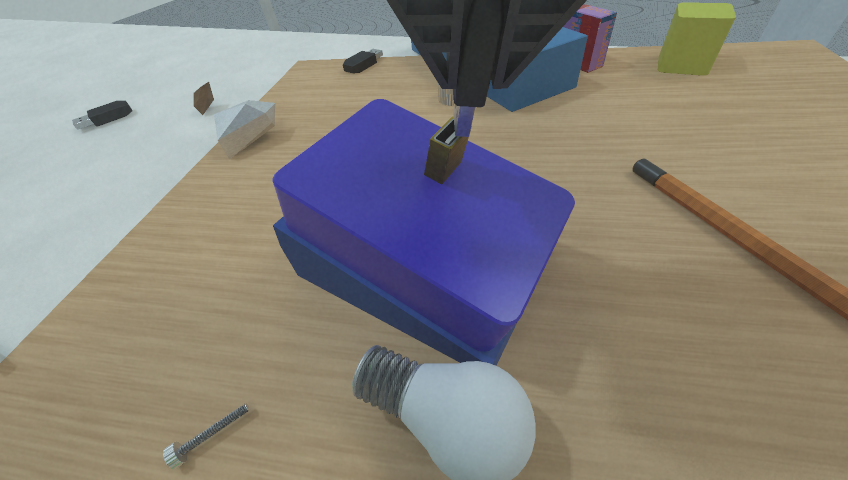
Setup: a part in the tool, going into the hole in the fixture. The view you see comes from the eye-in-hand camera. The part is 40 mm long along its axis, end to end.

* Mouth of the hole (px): (451, 132)
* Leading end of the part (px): (460, 125)
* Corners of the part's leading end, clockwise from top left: (453, 113), (466, 114), (469, 137), (455, 136)
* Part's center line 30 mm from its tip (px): (478, 26)
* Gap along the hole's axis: 1 mm
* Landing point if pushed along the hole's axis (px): (460, 128)

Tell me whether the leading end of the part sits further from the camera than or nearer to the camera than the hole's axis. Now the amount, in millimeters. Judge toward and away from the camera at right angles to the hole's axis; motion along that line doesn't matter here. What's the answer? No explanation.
Further, 3 mm

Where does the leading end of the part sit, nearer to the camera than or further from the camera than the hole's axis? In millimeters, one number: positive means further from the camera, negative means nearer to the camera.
3

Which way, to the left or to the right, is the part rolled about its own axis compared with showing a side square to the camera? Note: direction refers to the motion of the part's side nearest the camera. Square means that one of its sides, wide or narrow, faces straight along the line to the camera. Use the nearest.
Right

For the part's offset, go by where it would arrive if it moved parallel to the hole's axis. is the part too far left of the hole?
no

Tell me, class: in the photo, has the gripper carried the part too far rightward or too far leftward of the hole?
It has carried it too far rightward.

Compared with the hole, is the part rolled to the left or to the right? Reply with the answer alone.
Right

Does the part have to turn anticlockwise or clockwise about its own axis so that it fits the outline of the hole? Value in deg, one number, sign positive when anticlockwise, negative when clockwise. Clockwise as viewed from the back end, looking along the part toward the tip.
-32.0

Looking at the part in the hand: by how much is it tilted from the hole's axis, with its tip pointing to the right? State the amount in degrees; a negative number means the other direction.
3.7

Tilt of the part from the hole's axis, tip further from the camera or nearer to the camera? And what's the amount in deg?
Nearer, 1.0 degrees
